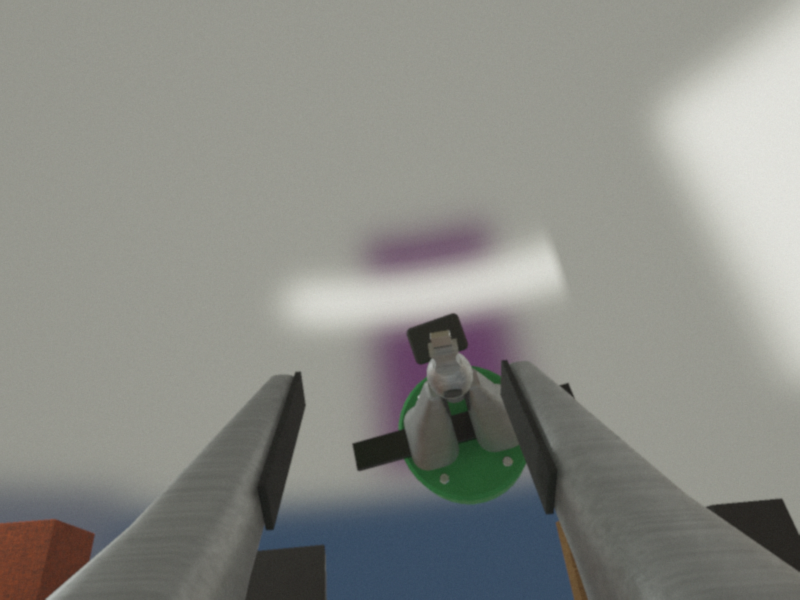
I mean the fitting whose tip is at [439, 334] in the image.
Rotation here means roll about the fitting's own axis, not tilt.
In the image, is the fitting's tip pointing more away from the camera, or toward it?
toward
